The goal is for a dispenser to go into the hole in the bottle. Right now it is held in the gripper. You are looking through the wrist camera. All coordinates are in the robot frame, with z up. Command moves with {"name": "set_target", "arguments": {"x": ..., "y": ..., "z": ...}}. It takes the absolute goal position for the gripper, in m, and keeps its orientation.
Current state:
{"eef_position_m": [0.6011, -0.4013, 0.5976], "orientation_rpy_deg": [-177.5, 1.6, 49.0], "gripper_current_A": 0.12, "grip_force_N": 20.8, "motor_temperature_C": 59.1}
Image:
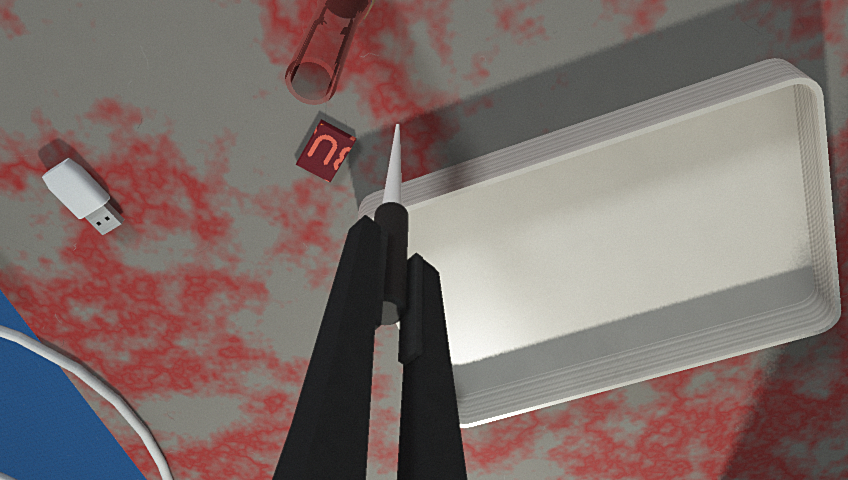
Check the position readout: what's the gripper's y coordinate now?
-0.4013 m
